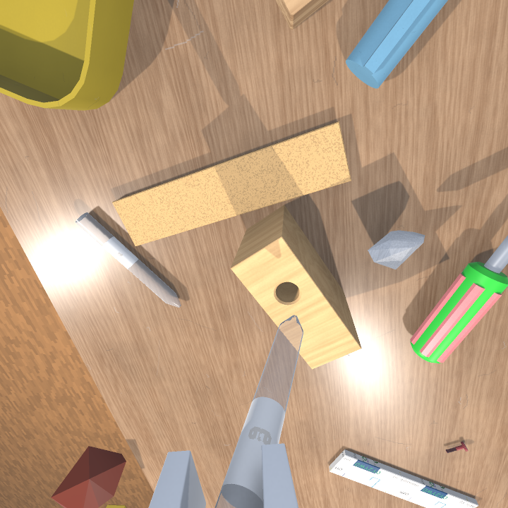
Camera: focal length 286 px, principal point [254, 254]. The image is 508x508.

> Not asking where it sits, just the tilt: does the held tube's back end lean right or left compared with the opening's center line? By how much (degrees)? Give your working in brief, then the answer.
Tip at [294, 317]
50 mm back along its center line: [265, 417]
If it were straight, that would be at [296, 422]
The difference has a component of 31.4 px left
At about 3.43 px/mm, that's 31.4 / 3.43 = 9.2 mm
Its back end leans asin(9.2 / 50) = 11° that way, so its tip points right
=> Left, 11°

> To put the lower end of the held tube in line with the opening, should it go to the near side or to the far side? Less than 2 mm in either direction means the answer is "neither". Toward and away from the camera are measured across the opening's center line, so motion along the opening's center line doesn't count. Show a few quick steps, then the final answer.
Tip at [294, 317], opening at [287, 293]
Gap along the axis ≈ 19.5 mm
Pushed straight in, it lands at [294, 294]
Its miss has a component of 0.6 px to the far side
Scale that way ≈ 1.68 px/mm
Offset = 0.6 / 1.68 = 0.4 mm
=> neither

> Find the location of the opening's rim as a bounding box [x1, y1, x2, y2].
[275, 282, 299, 303]

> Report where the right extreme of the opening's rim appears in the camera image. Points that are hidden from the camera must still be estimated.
[299, 293]

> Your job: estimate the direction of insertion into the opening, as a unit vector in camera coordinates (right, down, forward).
[0.12, -0.41, 0.90]

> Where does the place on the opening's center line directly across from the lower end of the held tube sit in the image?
[287, 316]
